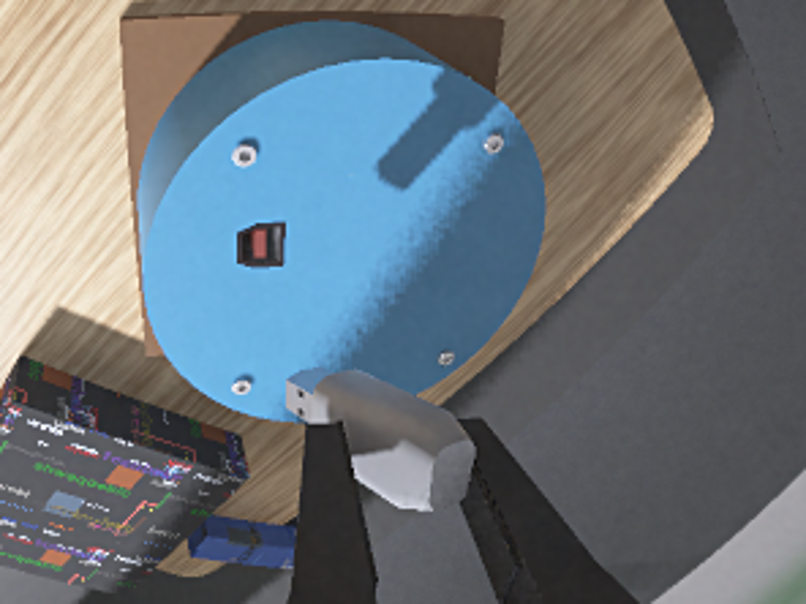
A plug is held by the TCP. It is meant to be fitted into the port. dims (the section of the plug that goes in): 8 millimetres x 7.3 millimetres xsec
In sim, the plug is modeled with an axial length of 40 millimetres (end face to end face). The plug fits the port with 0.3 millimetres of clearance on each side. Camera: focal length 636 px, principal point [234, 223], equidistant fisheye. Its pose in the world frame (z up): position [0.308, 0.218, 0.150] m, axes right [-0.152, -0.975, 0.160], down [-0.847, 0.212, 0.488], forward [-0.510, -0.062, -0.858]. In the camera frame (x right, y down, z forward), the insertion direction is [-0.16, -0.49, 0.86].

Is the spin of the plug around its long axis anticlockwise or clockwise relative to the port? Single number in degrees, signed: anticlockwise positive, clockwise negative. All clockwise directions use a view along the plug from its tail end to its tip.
-5

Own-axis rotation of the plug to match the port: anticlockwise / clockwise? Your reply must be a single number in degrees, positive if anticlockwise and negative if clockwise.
5

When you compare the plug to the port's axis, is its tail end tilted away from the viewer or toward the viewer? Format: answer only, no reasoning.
toward

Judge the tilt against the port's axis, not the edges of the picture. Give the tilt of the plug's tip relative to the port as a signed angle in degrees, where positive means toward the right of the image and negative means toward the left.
-23°

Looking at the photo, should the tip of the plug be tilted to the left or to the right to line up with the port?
To the right.

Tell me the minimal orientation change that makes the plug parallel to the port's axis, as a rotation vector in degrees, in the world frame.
[-20, -19, 0]

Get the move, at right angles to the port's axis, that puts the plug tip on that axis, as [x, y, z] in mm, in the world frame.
[14.0, 0.3, 0.0]

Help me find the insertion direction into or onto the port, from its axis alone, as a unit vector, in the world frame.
[0.00, 0.00, -1.00]

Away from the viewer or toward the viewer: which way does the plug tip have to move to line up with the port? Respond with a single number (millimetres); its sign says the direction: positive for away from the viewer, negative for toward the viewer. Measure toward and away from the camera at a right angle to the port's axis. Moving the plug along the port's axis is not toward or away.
-13.9

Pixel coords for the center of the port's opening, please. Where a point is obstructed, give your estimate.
[260, 246]

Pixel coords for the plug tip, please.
[302, 389]

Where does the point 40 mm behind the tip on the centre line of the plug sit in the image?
[452, 475]

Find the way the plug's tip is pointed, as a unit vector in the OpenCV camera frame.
[-0.42, -0.08, 0.90]

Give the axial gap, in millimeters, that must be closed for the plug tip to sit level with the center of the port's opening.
28.9 mm

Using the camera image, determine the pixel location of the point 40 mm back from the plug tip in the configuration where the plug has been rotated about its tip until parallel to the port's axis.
[367, 575]

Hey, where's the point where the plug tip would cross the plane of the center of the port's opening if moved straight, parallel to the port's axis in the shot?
[270, 298]
